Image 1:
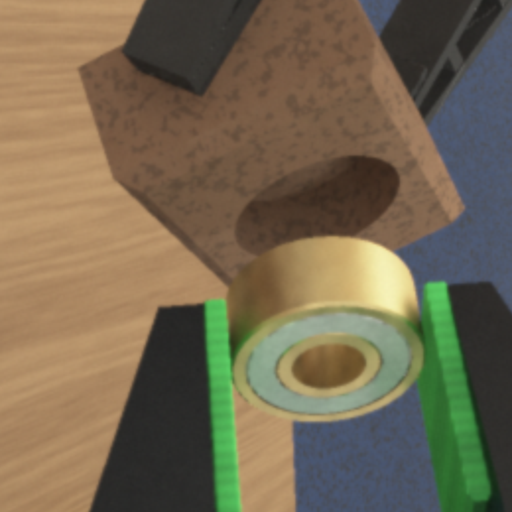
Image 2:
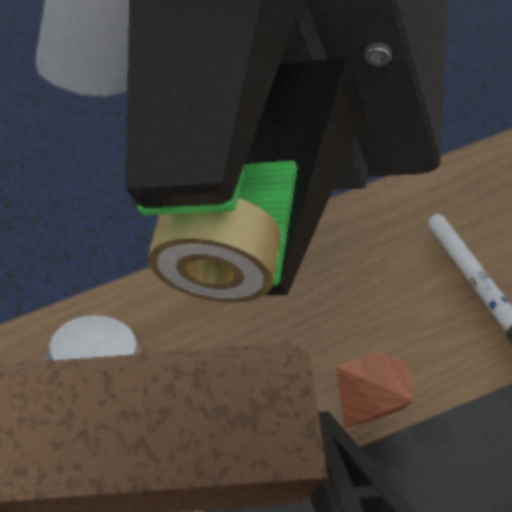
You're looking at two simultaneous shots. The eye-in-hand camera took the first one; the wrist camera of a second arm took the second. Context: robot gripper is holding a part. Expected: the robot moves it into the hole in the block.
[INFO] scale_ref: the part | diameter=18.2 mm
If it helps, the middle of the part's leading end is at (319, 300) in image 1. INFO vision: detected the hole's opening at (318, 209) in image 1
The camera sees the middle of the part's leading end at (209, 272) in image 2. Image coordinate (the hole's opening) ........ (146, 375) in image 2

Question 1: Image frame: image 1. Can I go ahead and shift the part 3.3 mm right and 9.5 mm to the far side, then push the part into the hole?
Not yet. Tilt the part's tail end 11° right and 15° to the far side, pivoting on its leading end. Then make that move, and slide it straight in.
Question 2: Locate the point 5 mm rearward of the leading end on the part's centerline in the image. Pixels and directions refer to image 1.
(325, 341)
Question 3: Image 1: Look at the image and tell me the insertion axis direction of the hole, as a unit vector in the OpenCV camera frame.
[-0.33, -0.80, 0.51]
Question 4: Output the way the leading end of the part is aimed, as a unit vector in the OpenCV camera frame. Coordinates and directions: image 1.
[-0.10, -0.71, 0.70]
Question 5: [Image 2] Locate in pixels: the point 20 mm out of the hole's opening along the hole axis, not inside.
(138, 237)
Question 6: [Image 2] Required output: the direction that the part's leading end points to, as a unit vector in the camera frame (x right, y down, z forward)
[-0.22, 0.80, -0.56]
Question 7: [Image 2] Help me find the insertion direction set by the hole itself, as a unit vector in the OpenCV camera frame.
[0.07, 0.89, -0.46]
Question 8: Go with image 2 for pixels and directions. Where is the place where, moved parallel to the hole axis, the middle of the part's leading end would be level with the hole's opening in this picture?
(219, 373)
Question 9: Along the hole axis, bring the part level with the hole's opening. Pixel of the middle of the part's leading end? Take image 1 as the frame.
(272, 178)
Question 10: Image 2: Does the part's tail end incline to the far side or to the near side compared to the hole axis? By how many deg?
far side, 9°
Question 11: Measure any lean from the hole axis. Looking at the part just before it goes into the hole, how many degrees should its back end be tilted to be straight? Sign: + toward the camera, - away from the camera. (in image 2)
+9°
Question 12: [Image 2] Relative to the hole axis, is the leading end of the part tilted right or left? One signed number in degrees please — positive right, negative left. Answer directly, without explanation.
-16
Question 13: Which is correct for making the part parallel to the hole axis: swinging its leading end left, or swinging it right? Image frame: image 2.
right
